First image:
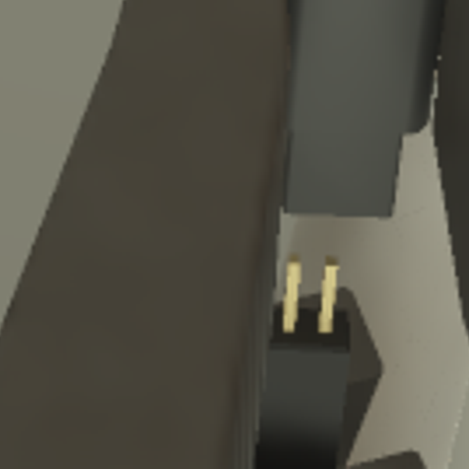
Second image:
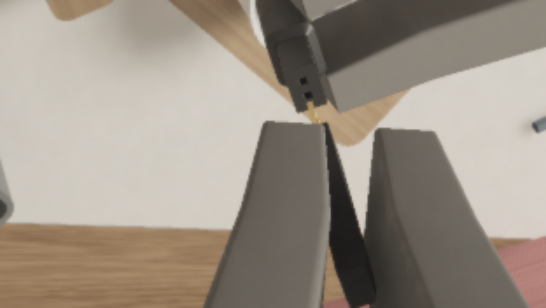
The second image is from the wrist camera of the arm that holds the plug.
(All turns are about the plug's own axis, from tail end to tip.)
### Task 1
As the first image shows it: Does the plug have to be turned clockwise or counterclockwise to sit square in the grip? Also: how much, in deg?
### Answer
20.9° counterclockwise

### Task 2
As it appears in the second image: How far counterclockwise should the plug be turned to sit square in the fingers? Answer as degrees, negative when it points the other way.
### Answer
-20.9

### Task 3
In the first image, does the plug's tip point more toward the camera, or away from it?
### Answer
Toward

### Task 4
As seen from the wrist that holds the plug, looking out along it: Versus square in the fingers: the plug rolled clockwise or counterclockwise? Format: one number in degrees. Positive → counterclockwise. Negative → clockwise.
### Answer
+20.9
